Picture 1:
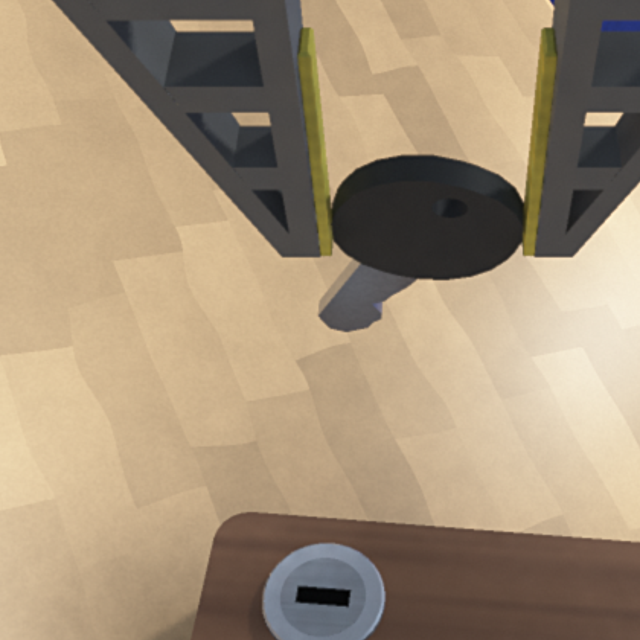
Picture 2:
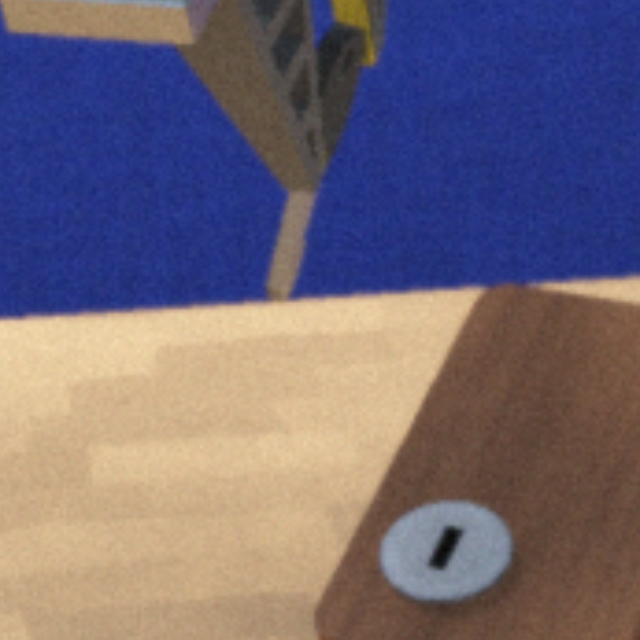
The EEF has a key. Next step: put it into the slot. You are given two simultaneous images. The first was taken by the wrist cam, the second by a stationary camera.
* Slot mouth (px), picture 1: (323, 596)
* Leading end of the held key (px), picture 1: (339, 323)
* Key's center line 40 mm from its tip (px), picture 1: (460, 184)
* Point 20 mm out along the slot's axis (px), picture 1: (312, 538)
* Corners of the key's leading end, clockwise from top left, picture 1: (331, 313), (347, 317), (346, 332), (330, 328)
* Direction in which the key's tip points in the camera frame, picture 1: [-0.40, 0.30, 0.87]
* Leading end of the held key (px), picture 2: (278, 298)
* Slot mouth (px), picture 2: (445, 548)
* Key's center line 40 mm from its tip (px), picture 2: (340, 40)
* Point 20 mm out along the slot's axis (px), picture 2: (429, 455)
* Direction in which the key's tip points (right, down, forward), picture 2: [-0.24, 0.90, 0.37]
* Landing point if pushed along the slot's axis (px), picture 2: (323, 510)
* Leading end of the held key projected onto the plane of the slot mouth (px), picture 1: (356, 486)
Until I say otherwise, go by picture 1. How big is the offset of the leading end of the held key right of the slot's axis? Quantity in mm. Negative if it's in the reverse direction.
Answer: 8.1
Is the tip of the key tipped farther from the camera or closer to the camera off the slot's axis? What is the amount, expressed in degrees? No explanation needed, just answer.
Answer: Farther, 19 degrees
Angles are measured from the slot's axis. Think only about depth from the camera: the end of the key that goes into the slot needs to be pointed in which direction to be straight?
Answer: Toward the camera
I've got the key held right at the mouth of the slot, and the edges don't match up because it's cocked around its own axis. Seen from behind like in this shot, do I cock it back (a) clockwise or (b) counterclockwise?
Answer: a
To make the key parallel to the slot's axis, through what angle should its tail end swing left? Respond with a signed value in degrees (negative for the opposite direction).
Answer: 21
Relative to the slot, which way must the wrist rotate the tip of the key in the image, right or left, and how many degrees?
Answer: Right, 21 degrees
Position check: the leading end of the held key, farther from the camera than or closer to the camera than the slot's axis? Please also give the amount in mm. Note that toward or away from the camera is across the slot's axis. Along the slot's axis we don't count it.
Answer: Farther, 19.9 mm
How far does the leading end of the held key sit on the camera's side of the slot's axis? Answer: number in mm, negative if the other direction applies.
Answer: -19.9
